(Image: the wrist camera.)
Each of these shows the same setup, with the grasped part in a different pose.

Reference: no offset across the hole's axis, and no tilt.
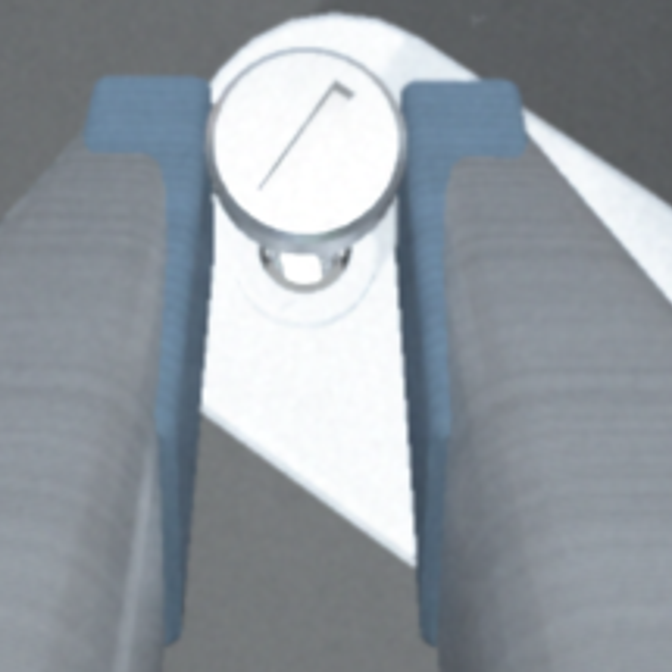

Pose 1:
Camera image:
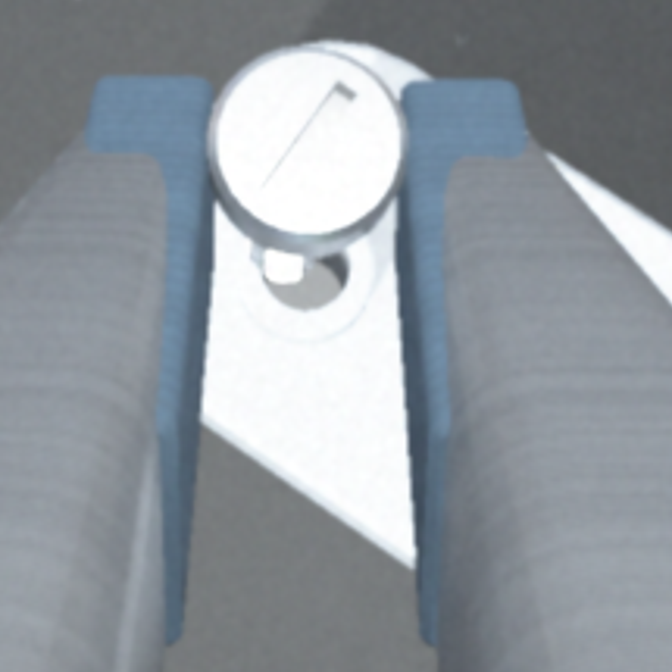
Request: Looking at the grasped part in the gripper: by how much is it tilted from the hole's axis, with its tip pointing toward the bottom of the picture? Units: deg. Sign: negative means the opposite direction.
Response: 0
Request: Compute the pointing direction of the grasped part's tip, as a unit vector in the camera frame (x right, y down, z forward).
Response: [-0.06, 0.31, 0.95]
